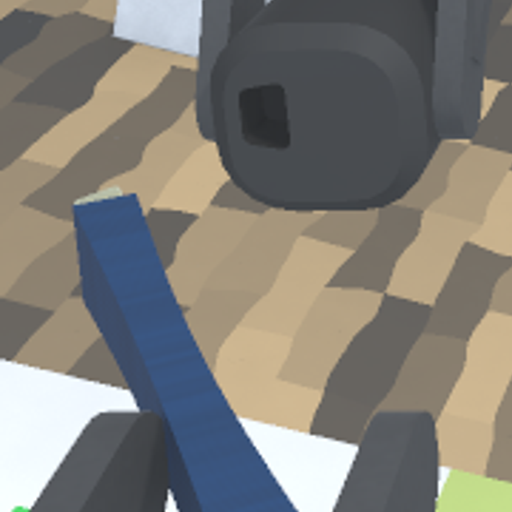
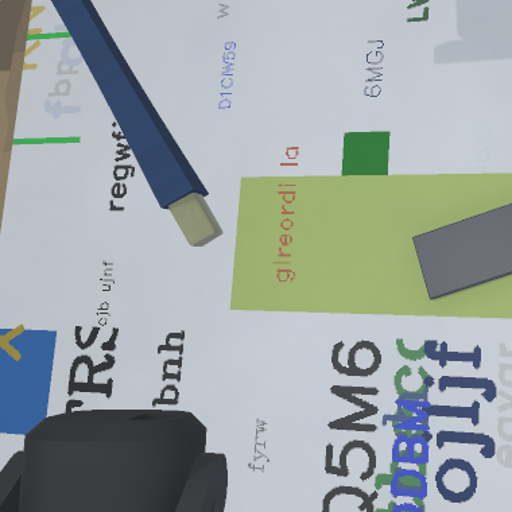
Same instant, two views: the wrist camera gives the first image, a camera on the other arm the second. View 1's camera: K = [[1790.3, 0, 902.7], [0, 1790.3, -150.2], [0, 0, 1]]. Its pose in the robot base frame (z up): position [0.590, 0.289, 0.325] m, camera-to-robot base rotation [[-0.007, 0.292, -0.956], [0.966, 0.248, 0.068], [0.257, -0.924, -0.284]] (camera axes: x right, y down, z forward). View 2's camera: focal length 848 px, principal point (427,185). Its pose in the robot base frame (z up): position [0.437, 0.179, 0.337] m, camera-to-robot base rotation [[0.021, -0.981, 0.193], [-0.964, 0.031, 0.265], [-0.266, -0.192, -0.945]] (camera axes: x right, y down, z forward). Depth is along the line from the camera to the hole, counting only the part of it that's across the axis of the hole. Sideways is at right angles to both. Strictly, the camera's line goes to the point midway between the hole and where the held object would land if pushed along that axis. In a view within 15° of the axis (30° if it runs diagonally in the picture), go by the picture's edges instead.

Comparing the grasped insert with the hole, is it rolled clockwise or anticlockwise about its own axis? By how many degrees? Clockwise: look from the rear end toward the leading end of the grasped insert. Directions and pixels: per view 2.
1° clockwise

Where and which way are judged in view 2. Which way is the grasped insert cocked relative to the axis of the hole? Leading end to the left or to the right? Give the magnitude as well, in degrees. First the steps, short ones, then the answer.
Leading end at (208,239)
30 mm back along its center line: (102,55)
If it were straight, that would be at (219,31)
The difference has a component of 115.6 px to the left
At about 7.39 px/mm, that's 115.6 / 7.39 = 15.6 mm
Its rear end leans asin(15.6 / 30) = 31° that way, so its leading end points to the right
=> 31° right

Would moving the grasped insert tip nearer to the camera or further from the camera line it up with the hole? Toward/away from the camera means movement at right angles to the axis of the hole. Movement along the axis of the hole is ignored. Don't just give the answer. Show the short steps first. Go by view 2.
View 2: leading end at (208,239), hole at (153,416)
View 1: leading end at (99,223), hole at (264,116)
Let g be the gap along the axis, d the offset away from view 2's camera, and s the offset to the right in view 2
s ≈ 5.7 mm
In view 2 it looks 23.5 mm out along the axis: 0.99 g + 0.1 d = 23.5
In view 1 it looks -4.9 mm across the axis (right is positive): 0.85 d - 0.53 s = -4.9
Solving: g = 24.0 mm, d = -2.2 mm
=> further
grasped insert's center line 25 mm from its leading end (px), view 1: (147,330)
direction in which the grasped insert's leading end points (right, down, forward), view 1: [-0.52, -0.15, 0.84]
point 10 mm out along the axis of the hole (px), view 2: (158,341)
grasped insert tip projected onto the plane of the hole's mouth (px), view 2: (198,417)
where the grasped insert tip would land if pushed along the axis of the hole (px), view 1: (202,112)

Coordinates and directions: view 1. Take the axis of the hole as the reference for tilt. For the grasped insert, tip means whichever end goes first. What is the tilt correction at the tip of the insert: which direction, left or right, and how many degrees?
Right, 19°
